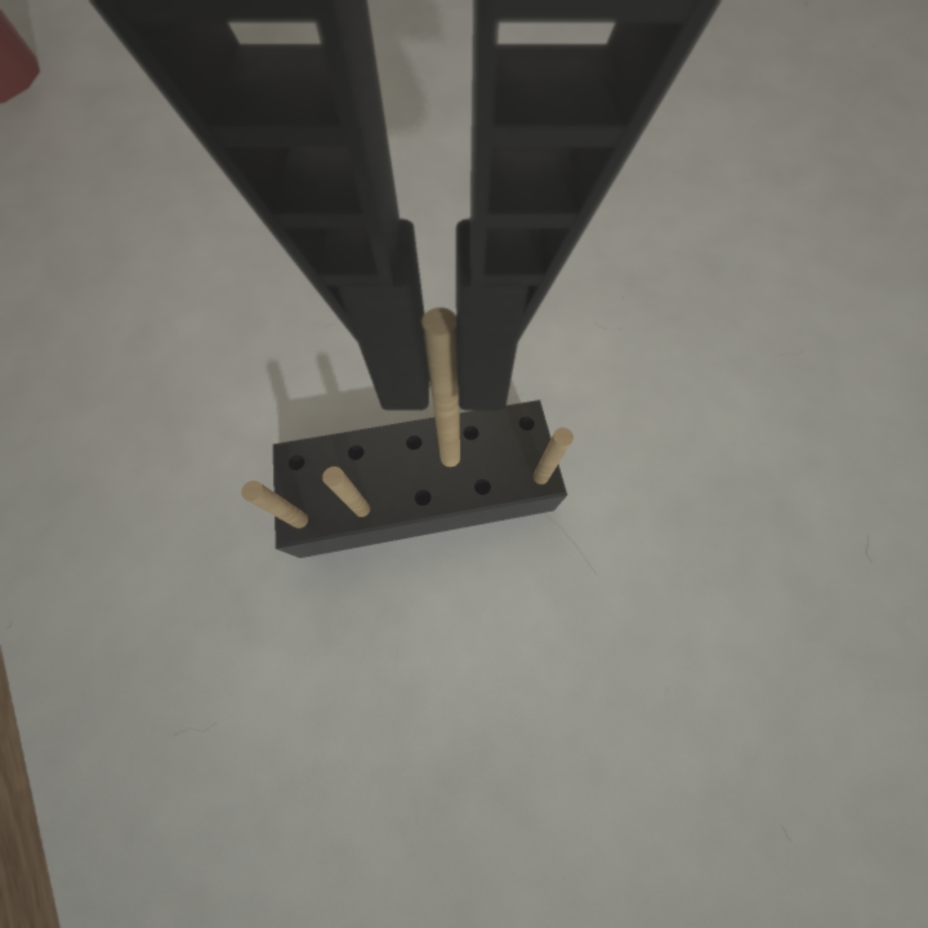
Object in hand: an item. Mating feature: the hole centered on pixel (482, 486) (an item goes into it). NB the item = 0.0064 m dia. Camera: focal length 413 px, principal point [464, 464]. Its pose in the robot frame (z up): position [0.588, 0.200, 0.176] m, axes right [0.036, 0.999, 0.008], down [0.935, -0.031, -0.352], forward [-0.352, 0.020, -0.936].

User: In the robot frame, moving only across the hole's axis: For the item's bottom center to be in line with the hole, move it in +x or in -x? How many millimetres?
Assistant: -x, 0.6 mm
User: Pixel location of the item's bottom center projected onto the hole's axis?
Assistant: [487, 454]
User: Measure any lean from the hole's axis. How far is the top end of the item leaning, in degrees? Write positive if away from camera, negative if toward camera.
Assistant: +2°
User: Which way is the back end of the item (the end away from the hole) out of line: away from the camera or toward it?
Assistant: Away from the camera
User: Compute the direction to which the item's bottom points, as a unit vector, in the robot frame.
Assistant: [0.03, 0.01, -1.00]
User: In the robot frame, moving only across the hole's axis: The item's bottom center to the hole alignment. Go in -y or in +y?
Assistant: +y
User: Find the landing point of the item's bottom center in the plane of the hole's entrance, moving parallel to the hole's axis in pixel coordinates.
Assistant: [452, 489]
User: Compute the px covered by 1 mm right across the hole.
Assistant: 2.5
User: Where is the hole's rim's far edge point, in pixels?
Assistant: [482, 479]
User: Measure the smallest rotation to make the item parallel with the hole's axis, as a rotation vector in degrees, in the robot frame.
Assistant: [0, 2, 0]
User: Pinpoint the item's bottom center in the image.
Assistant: [450, 457]
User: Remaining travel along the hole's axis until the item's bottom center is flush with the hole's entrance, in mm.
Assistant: 34.8 mm
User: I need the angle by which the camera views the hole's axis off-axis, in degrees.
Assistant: 18°
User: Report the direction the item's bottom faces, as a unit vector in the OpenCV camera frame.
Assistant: [0.00, 0.38, 0.93]
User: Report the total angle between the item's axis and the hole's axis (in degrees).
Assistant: 2°
